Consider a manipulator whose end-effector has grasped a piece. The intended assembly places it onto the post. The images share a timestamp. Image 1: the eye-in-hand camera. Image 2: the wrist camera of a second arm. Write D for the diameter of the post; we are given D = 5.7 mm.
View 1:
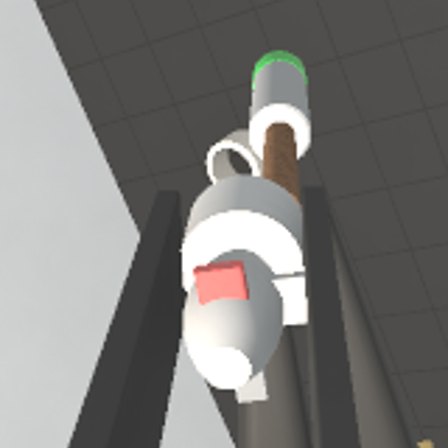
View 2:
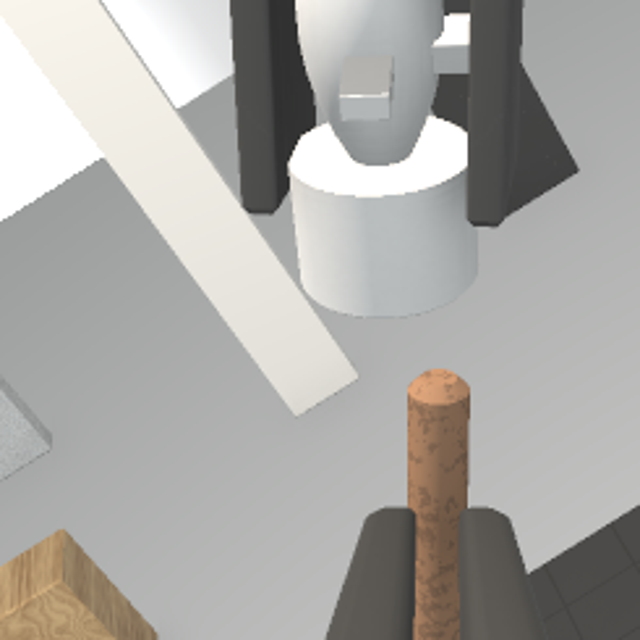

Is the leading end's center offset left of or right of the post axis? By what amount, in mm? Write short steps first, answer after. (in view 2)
Leading end at x=390, y=272, post at x=439, y=377
Gap along the axis ≈ 9.6 mm
Pushed straight on, it lands at x=390, y=368
Its miss has a component of 48.0 px left
Scale that way ≈ 11.0 px/mm
Offset = 48.0 / 11.0 = 4.4 mm
Answer: left, 4.4 mm

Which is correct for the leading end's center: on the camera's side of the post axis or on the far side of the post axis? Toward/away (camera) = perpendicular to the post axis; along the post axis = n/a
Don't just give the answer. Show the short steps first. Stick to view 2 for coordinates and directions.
View 2: leading end at x=390, y=272, post at x=439, y=377
View 1: leading end at x=246, y=227, post at x=280, y=212
Let g be the gap along the axis, d the offset away from view 2's camera, and s the offset to the right in view 2
s ≈ -4.4 mm
In view 2 it looks 9.2 mm out along the axis: 0.88 g + 0.48 d + 0.01 s = 9.2
In view 1 it looks 2.1 mm out along the axis: 0.31 g - 0.94 d - 0.16 s = 2.1
Solving: g = 9.6 mm, d = 1.7 mm
Answer: far side

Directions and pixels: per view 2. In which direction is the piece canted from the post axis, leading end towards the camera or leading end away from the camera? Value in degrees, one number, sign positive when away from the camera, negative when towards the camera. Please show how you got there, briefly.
Leading end at x=390, y=272
20 mm back along its center line: x=373, y=57
If it were straight, that would be at x=388, y=48
The difference has a component of 7.5 px towards the camera
At about 3.44 px/mm, that's 7.5 / 3.44 = 2.2 mm
Its back end leans asin(2.2 / 20) = 6° that way, so its leading end points away from the camera
Answer: 6

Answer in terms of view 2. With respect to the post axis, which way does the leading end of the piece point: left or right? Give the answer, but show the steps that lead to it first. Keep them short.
Leading end at x=390, y=272
20 mm back along its center line: x=373, y=57
If it were straight, that would be at x=388, y=48
The difference has a component of 14.0 px left
At about 12.31 px/mm, that's 14.0 / 12.31 = 1.1 mm
Its back end leans asin(1.1 / 20) = 3° that way, so its leading end points right
Answer: right
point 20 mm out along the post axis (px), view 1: x=280, y=260
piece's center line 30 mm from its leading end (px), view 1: x=230, y=343
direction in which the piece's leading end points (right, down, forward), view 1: [0.01, -0.42, 0.91]
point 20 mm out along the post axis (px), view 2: x=440, y=167
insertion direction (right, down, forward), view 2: [-0.02, 0.89, 0.45]
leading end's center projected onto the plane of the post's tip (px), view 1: x=248, y=206
